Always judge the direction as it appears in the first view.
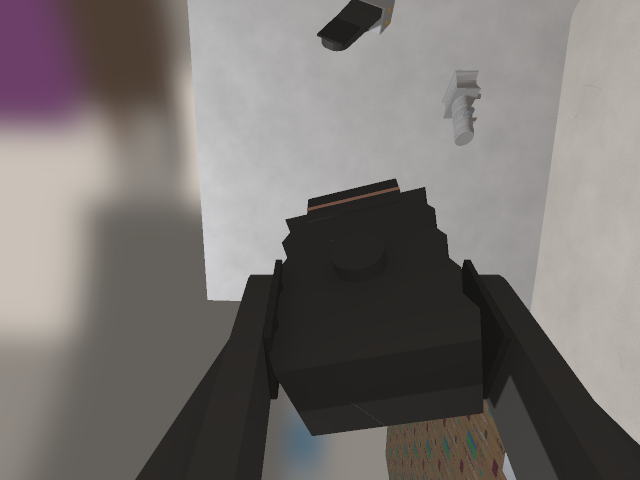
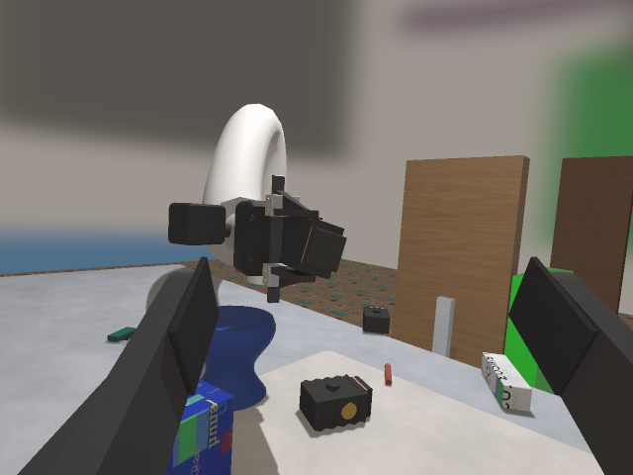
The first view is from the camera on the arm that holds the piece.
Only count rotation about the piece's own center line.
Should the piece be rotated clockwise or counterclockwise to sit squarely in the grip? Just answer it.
Clockwise

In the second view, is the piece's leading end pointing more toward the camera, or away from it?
Toward
